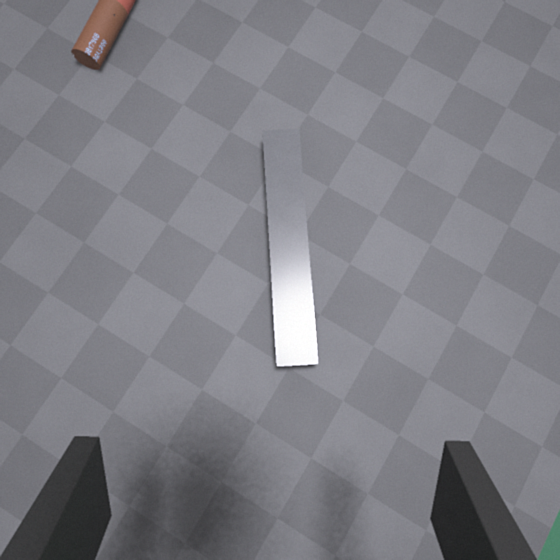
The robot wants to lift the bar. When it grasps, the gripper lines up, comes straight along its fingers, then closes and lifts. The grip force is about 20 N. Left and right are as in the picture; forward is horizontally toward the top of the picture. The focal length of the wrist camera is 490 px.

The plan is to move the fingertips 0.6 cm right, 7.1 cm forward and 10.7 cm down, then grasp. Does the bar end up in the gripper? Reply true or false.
false

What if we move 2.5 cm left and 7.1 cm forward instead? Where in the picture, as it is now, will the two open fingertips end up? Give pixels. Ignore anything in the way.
(28, 178) and (320, 183)

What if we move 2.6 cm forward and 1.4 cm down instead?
(131, 362) and (412, 365)

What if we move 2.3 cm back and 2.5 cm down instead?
(131, 553) and (411, 555)
